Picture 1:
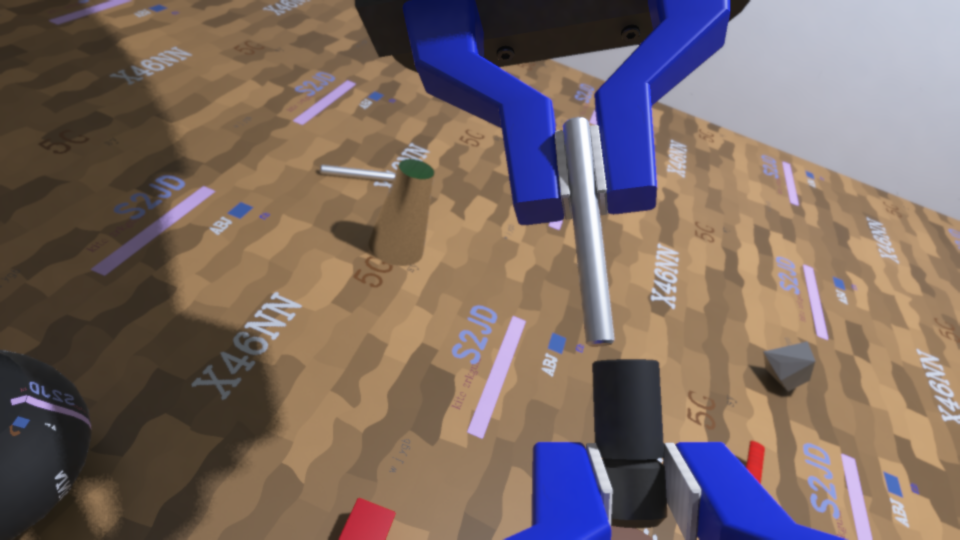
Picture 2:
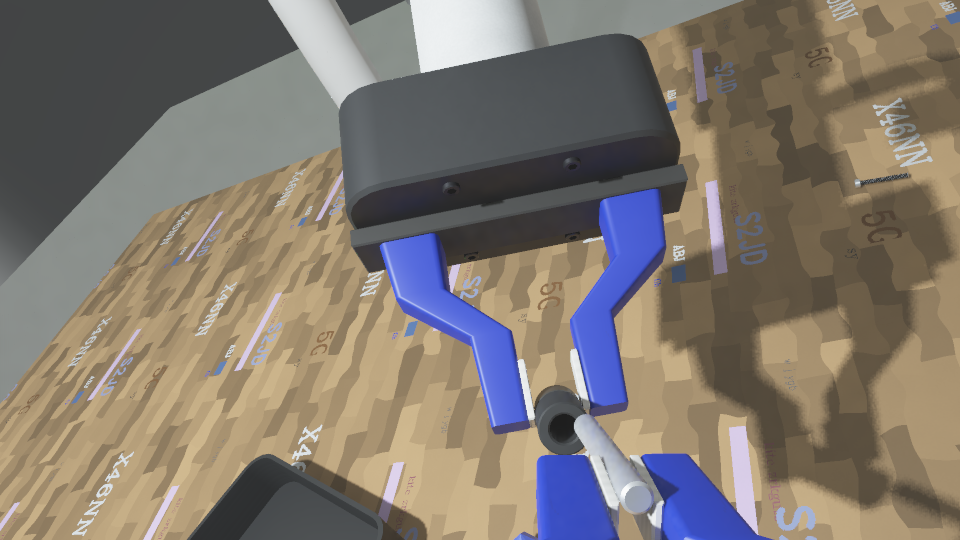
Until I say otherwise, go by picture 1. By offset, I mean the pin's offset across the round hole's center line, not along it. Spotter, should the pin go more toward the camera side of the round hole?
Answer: No

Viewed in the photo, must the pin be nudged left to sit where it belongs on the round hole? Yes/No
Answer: No

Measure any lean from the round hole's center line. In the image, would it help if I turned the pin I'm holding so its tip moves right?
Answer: No

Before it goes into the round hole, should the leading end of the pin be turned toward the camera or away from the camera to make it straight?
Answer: away

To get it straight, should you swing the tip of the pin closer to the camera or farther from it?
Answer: farther

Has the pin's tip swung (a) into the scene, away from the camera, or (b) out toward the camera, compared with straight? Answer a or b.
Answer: b
